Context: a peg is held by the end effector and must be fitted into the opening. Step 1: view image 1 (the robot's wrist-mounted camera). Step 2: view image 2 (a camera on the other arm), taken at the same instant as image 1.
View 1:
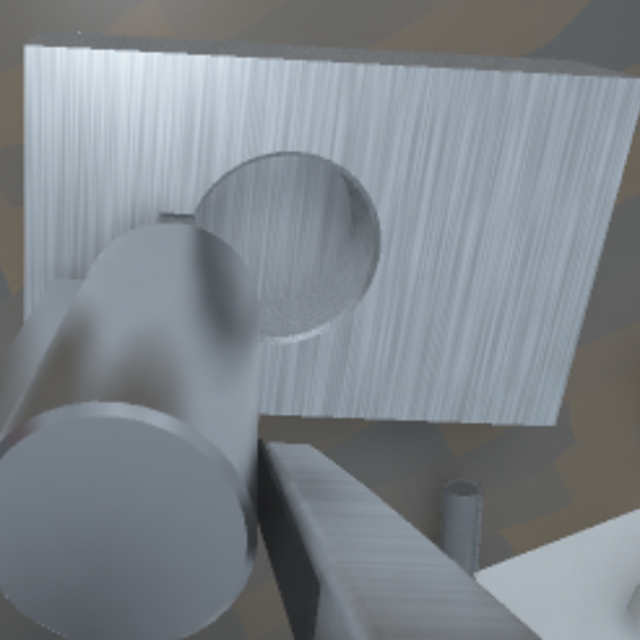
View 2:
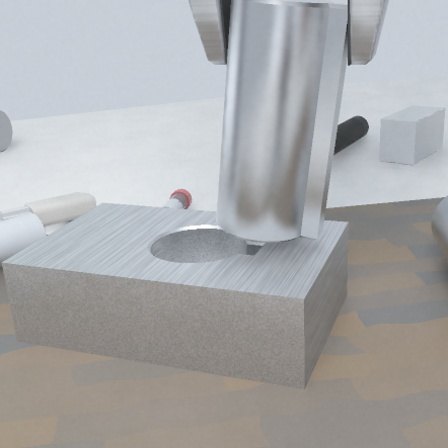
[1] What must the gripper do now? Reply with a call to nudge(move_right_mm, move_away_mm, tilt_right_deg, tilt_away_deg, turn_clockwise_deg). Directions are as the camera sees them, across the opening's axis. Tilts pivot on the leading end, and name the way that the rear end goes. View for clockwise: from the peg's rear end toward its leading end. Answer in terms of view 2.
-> nudge(-23.9, -2.2, -7, 3, 0)
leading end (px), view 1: (170, 308)
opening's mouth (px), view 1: (282, 251)
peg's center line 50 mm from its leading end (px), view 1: (140, 422)
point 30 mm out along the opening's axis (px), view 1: (309, 303)
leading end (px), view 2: (261, 225)
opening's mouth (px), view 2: (198, 242)
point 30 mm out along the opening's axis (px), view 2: (192, 165)
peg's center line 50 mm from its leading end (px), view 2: (274, 92)
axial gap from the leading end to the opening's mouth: 5 mm
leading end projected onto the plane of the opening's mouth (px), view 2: (261, 237)
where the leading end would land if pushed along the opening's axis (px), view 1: (169, 300)

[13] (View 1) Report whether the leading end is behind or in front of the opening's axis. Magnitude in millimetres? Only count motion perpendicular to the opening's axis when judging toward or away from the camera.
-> behind, 2 mm

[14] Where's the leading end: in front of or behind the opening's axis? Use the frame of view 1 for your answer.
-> behind

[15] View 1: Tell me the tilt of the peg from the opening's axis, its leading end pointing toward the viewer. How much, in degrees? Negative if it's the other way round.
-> -3

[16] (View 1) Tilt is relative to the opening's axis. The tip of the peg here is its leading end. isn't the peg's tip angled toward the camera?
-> no

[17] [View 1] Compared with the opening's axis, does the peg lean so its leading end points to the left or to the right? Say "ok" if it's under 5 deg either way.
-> right
